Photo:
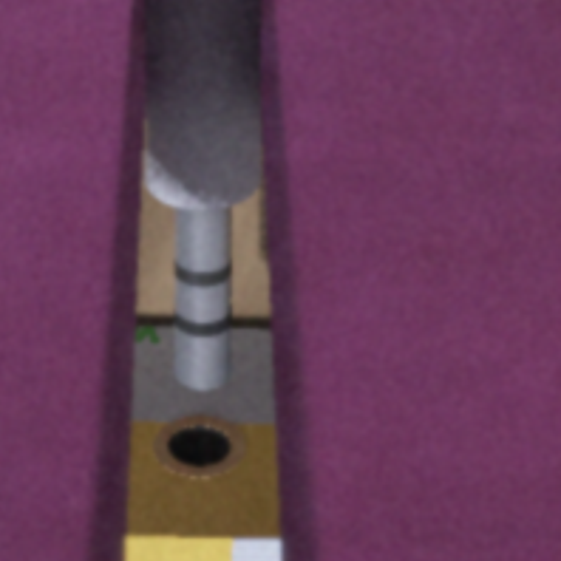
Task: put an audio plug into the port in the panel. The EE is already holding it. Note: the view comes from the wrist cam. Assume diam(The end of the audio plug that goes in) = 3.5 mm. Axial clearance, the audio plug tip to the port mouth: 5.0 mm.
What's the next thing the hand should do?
It's lined up and straight, so guide it straight in.
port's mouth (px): (199, 446)
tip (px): (202, 378)
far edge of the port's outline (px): (199, 425)
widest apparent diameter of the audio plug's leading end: 39 px
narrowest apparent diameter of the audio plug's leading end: 24 px
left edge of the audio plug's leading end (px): (183, 378)
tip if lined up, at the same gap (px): (199, 378)
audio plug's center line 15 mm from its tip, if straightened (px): (203, 167)
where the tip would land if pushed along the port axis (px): (202, 446)
